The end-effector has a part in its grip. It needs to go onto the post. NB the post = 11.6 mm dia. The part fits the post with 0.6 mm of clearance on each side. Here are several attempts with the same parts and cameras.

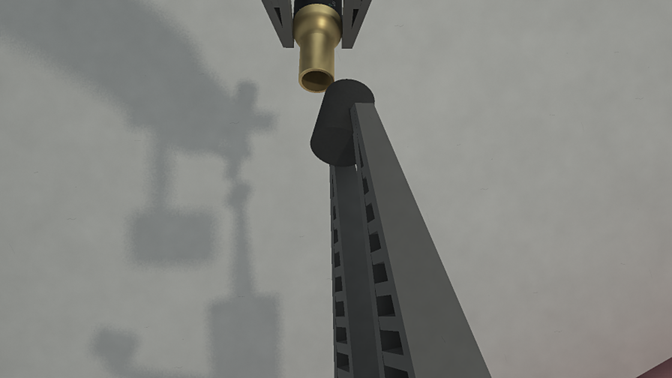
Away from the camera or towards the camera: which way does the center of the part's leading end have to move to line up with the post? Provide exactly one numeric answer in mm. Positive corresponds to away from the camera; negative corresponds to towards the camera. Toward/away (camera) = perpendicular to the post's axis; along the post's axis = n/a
-3.3
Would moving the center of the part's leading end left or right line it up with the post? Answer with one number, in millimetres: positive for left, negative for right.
10.7
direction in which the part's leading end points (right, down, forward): [0.18, -0.79, 0.58]

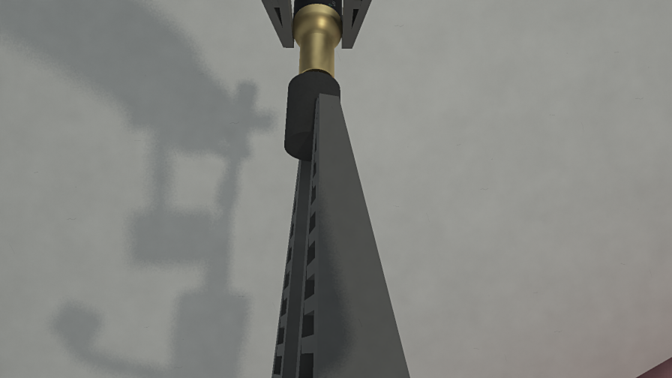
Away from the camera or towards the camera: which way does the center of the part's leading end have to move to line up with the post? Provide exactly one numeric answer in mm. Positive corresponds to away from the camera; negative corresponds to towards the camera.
0.1
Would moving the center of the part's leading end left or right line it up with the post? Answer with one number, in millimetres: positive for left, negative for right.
-0.6
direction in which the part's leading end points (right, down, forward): [0.00, -0.90, 0.43]

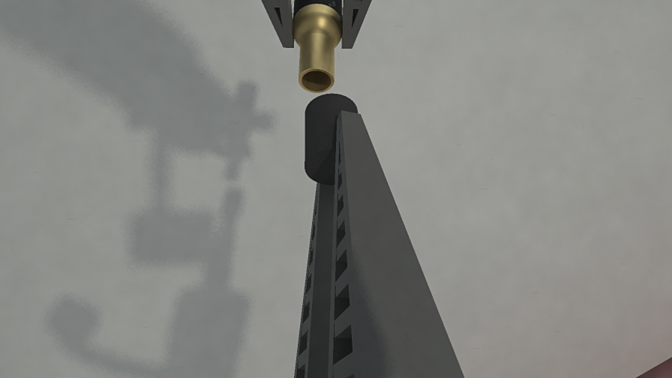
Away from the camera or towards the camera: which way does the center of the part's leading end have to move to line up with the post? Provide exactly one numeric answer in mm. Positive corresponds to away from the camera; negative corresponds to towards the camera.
-1.5
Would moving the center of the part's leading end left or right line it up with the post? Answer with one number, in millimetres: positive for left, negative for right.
4.9
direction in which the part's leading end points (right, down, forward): [-0.05, -0.82, 0.57]

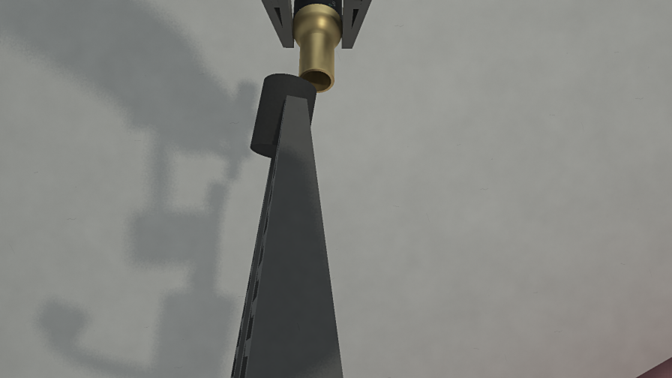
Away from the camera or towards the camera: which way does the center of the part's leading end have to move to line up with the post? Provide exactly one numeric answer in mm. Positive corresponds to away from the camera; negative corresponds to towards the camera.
1.9
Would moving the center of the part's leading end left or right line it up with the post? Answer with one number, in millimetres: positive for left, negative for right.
-8.0
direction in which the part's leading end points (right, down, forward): [0.15, -0.97, 0.18]

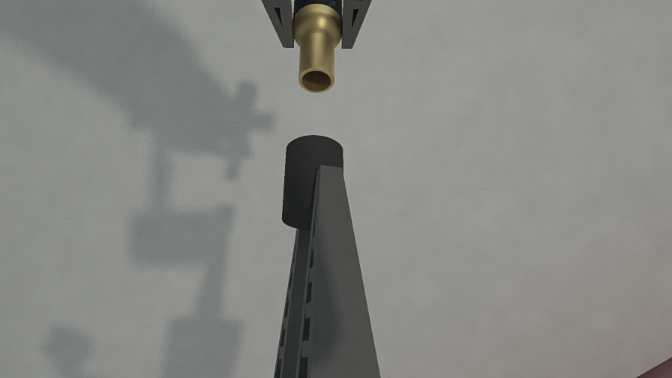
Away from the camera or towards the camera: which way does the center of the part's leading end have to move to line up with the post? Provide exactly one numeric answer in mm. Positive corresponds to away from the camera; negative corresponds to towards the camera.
0.0
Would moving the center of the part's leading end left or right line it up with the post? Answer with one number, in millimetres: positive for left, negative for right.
0.0
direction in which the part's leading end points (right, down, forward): [-0.01, -0.90, 0.43]

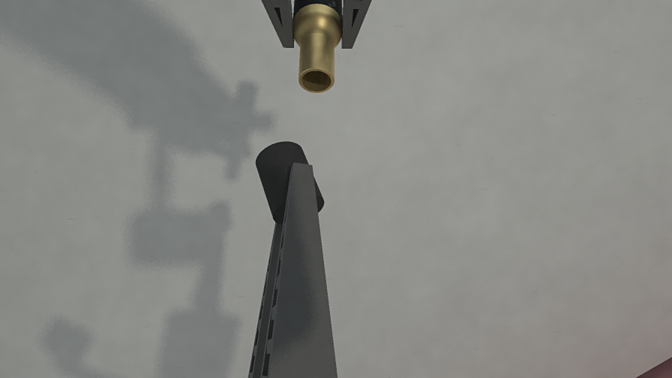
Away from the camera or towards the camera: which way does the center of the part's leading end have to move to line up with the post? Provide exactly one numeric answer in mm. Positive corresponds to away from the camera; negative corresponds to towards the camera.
-17.2
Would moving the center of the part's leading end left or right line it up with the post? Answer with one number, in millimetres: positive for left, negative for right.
-10.8
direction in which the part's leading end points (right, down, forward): [-0.36, -0.79, 0.49]

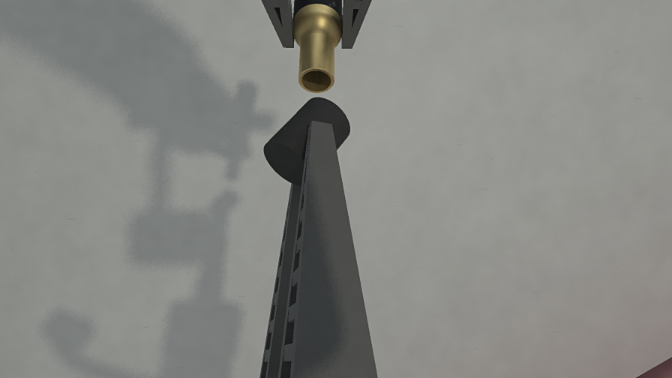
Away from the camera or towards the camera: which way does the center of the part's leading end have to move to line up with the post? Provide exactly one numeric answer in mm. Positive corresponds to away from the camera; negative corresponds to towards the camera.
-2.2
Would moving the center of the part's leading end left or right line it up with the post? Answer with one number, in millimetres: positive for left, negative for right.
3.8
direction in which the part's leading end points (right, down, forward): [0.52, -0.69, 0.50]

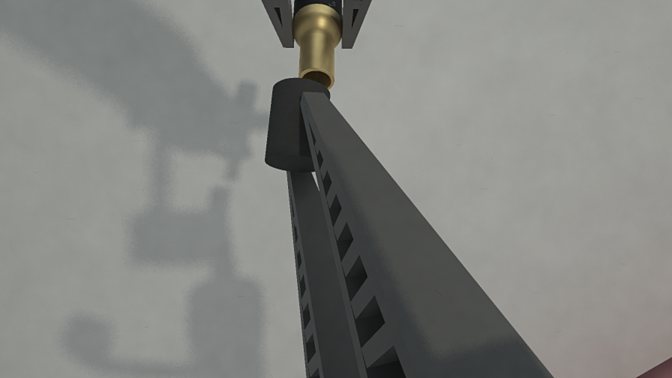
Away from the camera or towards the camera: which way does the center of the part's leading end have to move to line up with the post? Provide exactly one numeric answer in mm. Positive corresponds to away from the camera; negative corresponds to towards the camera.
8.0
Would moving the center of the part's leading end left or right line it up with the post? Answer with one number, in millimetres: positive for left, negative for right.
-4.3
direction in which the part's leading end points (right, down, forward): [0.06, -0.97, 0.22]
